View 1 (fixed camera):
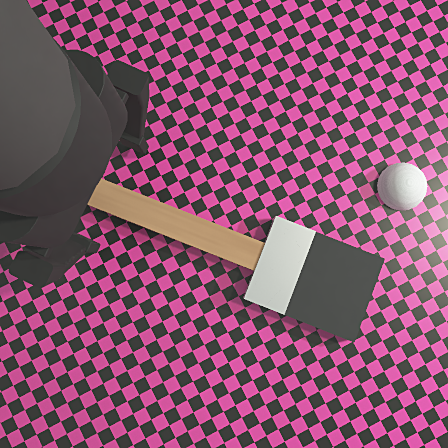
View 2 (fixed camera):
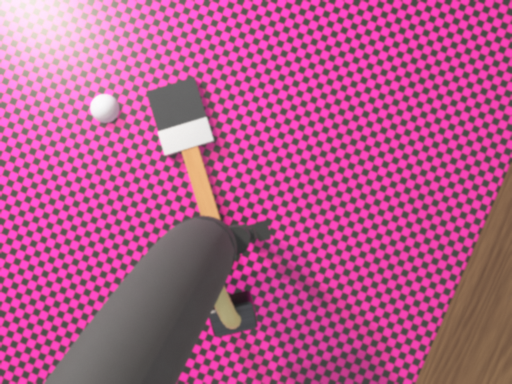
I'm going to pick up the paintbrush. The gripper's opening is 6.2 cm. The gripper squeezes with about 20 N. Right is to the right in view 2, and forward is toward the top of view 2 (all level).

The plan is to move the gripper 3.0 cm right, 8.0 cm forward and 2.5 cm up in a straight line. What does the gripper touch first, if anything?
Nothing
